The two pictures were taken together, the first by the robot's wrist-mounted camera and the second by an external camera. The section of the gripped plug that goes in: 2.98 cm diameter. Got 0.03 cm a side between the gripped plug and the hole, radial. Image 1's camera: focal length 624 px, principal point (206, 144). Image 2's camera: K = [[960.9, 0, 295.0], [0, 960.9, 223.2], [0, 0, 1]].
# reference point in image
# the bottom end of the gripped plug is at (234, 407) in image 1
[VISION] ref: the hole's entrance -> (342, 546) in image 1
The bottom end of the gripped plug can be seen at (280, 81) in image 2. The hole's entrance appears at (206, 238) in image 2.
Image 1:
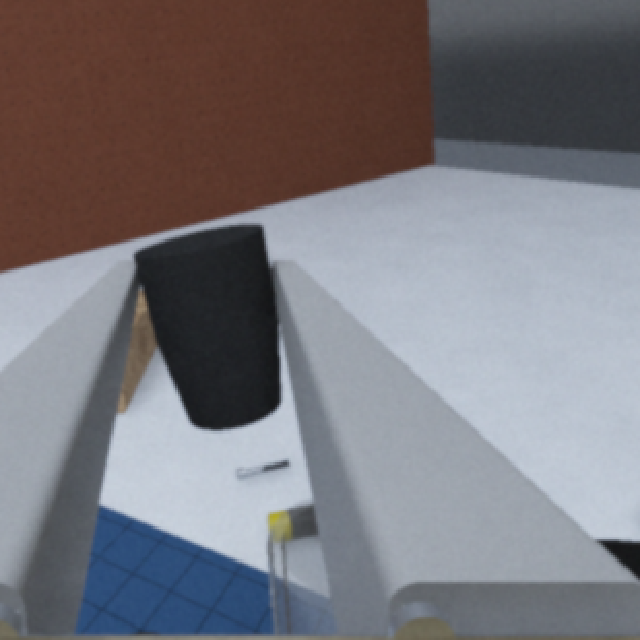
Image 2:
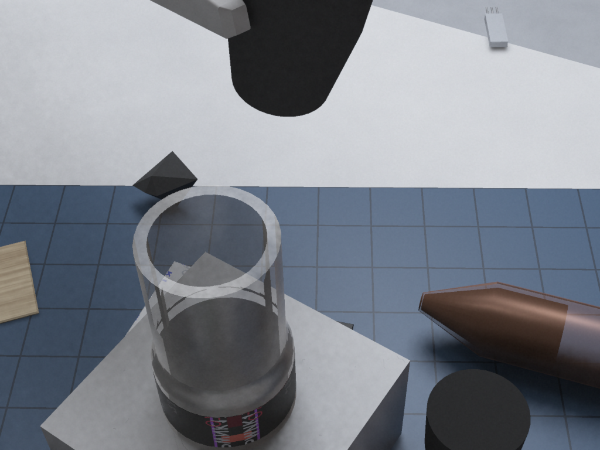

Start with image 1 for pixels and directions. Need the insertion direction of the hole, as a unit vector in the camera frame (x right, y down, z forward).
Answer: [0.09, 0.99, 0.13]
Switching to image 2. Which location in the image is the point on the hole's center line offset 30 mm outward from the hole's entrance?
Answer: (194, 153)
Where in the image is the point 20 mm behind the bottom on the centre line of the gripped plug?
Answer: (294, 12)
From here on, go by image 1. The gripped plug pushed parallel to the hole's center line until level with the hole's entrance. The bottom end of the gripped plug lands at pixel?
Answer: (247, 558)
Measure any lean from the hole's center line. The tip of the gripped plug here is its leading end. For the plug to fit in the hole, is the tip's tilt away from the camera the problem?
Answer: No
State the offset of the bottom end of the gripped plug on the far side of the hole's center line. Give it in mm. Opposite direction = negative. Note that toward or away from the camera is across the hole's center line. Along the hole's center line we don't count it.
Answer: -3.3
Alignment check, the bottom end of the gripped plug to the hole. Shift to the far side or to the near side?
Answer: far side
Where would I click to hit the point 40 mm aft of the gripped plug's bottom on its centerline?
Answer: (198, 242)
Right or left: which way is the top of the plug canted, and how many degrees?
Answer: Left, 8.1 degrees
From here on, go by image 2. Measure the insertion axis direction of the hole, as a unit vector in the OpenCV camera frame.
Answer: [0.02, 0.66, 0.75]
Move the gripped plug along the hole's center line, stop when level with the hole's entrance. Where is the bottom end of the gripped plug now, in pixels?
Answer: (286, 199)
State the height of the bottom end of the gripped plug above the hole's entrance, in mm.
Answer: 39.7 mm
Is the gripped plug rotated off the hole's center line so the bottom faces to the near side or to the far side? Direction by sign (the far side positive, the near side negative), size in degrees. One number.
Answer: 4.1
